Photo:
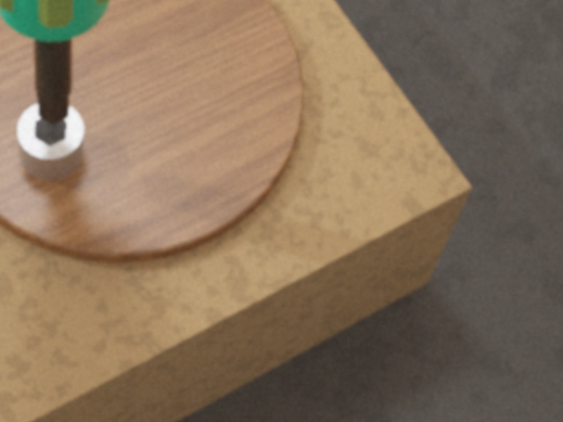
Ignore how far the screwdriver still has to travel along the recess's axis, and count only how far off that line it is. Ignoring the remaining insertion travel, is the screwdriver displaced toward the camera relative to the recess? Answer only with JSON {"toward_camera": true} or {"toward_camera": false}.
{"toward_camera": true}

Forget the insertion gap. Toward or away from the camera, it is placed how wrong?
Too much toward the camera

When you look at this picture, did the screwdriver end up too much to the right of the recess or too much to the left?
right

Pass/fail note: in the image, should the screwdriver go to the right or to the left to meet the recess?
To the left
